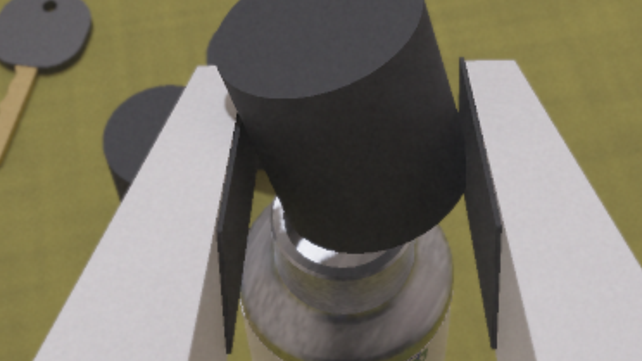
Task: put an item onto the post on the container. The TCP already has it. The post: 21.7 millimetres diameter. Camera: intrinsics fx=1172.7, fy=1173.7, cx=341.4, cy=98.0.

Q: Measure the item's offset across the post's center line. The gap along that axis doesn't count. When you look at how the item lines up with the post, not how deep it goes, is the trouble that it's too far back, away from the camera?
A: No
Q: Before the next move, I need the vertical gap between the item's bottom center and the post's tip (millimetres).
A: 16.1 mm
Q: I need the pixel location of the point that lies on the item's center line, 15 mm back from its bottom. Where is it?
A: (346, 99)
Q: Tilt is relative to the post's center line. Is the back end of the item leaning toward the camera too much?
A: No
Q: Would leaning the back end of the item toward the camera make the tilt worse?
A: No
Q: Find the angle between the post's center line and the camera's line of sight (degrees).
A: 30.2 degrees
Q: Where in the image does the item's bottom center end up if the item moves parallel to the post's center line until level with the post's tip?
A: (375, 237)
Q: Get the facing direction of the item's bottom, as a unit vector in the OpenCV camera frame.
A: [0.27, 0.71, 0.65]
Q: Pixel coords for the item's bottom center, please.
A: (376, 178)
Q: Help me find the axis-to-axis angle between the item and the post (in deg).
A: 18.7 degrees
